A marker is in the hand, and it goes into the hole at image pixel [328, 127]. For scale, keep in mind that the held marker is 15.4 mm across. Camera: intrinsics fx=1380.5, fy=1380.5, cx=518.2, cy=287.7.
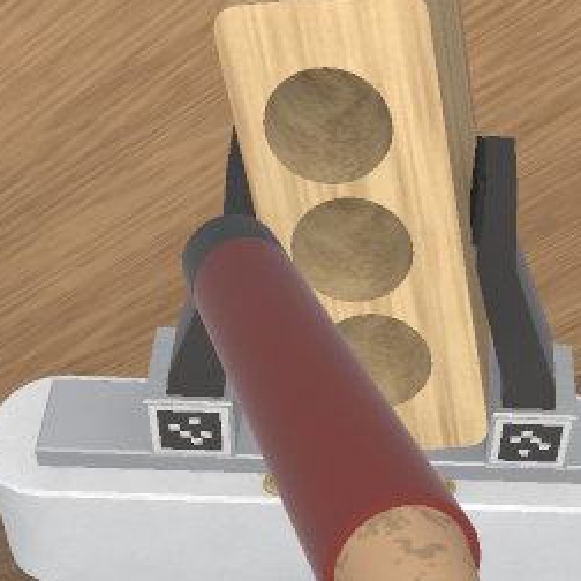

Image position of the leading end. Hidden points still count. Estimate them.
(231, 260)

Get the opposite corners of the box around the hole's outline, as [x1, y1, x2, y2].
[263, 67, 392, 184]

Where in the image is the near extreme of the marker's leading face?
(239, 219)

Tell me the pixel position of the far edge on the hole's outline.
(312, 181)

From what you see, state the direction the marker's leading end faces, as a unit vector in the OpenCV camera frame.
[-0.35, -0.32, 0.88]

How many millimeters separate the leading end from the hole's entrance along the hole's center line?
5.6 mm

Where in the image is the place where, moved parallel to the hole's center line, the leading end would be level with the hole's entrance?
(237, 241)

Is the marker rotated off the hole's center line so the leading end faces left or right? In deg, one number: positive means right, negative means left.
-15

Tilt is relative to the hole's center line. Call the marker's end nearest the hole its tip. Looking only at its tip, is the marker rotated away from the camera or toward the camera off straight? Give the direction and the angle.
Away from the camera, 18°

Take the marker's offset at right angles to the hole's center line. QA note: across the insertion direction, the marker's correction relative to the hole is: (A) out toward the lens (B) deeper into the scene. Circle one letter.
A
